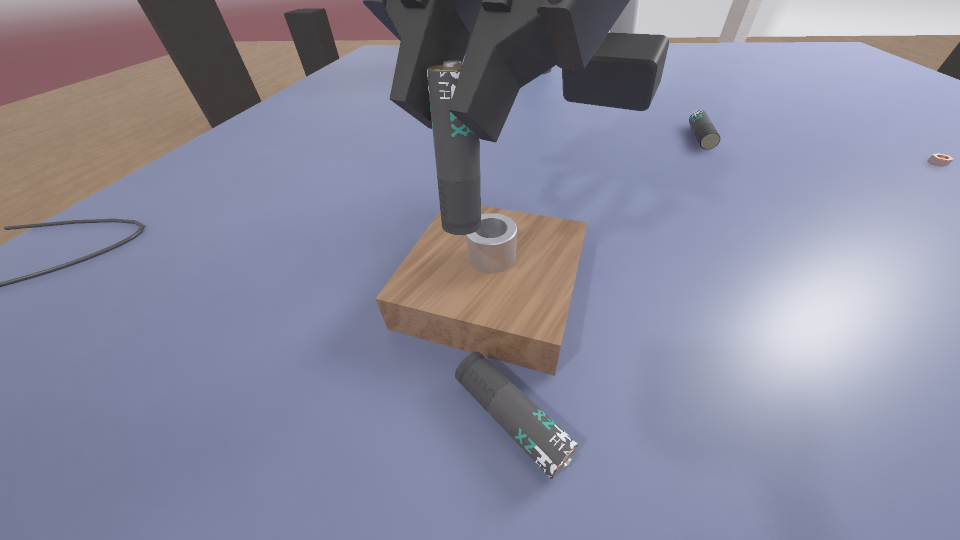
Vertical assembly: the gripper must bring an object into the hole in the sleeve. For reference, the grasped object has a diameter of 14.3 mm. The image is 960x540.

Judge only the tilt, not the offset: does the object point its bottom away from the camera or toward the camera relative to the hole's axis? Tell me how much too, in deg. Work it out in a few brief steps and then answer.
If it were straight, the object would be seen about 54° from end-on
It's seen about 61° from end-on
Its back end leans 61 - 54 = 7° away from the camera, so its bottom points toward the camera
Answer: toward, 7°
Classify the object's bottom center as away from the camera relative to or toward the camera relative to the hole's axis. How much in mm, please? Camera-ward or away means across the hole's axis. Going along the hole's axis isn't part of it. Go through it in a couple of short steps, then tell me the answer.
Bottom at [461, 225], hole at [490, 227]
Gap along the axis ≈ 18.3 mm
Pushed straight in, it lands at [465, 262]
Its miss has a component of 33.2 px toward the camera
Scale that way ≈ 1.51 px/mm
Offset = 33.2 / 1.51 = 22.0 mm
Answer: toward, 22.0 mm
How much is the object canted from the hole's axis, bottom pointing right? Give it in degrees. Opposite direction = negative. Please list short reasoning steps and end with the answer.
Bottom at [461, 225]
50 mm back along its center line: [452, 66]
If it were straight, that would be at [445, 71]
The difference has a component of 6.4 px right
At about 3.71 px/mm, that's 6.4 / 3.71 = 1.7 mm
Its back end leans asin(1.7 / 50) = 2° that way, so its bottom points left
Answer: -2
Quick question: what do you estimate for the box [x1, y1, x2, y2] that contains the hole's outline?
[474, 218, 507, 238]
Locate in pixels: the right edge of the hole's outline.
[507, 226]
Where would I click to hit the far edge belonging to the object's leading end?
[461, 216]
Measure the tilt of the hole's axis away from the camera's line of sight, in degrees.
53°
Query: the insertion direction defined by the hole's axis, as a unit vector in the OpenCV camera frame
[0.04, 0.71, 0.70]
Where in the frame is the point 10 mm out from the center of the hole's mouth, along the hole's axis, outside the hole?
[490, 208]
